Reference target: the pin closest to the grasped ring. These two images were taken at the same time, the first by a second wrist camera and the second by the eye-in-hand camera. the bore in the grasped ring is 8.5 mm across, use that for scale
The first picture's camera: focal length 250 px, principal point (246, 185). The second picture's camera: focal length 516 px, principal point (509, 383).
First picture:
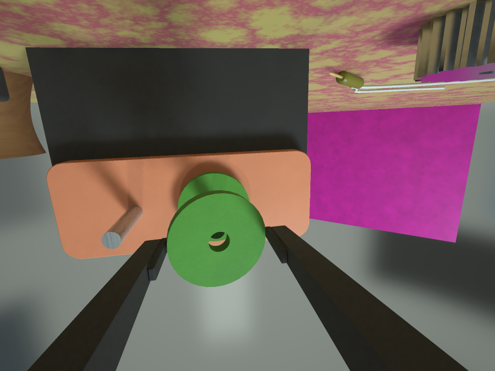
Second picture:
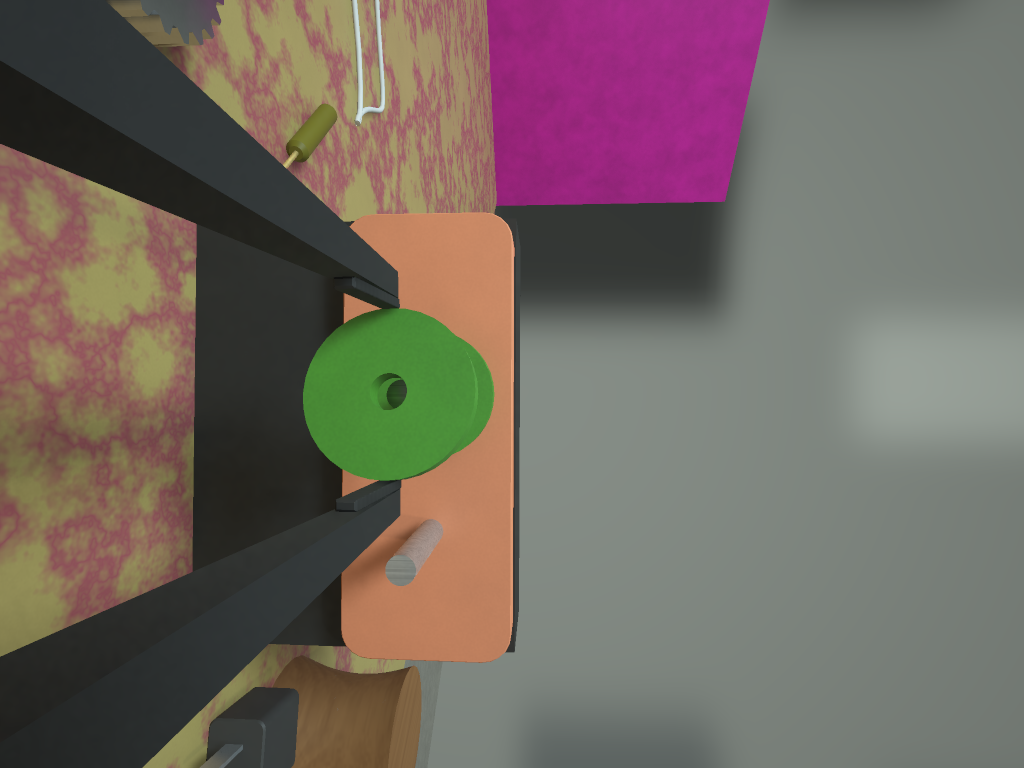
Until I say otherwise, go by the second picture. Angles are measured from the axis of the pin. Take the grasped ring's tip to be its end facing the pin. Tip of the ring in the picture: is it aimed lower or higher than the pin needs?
lower
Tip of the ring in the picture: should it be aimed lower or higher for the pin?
higher
